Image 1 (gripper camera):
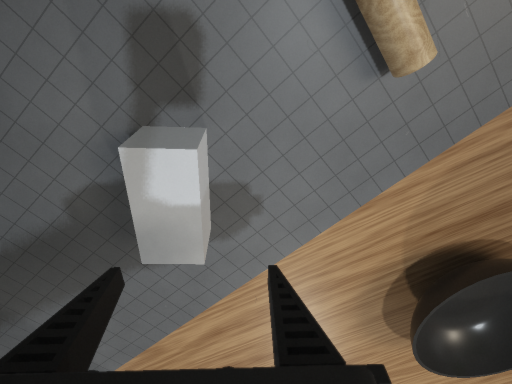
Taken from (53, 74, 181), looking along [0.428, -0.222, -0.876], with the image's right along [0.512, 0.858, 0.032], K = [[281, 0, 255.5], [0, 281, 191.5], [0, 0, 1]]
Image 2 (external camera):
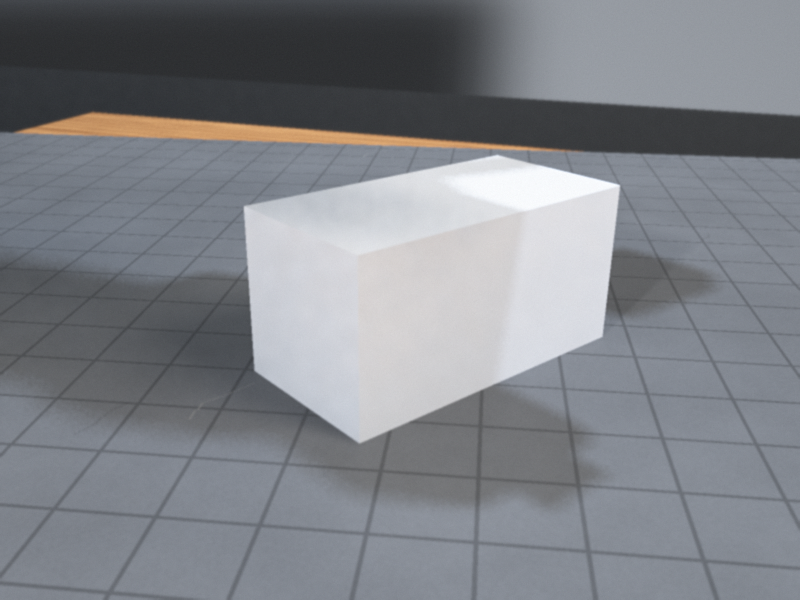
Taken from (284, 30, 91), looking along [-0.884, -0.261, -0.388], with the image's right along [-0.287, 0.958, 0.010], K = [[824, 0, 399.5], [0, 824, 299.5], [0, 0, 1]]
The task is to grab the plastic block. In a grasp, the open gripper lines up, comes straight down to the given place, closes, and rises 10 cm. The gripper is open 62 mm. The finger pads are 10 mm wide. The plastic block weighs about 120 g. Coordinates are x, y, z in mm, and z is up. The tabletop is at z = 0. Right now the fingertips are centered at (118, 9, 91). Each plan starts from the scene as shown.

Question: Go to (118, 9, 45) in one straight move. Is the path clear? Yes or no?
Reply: Yes

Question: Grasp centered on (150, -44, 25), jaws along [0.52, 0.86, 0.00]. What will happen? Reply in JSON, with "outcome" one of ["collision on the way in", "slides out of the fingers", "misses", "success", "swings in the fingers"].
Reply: {"outcome": "misses"}

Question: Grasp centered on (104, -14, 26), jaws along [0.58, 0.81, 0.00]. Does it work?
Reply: Yes

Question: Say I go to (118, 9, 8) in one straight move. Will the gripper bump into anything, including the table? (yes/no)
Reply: yes

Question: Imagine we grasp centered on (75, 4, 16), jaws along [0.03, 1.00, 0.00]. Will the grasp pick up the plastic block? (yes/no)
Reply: no

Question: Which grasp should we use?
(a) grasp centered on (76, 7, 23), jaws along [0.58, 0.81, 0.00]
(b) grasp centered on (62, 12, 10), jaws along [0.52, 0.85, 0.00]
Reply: (a)
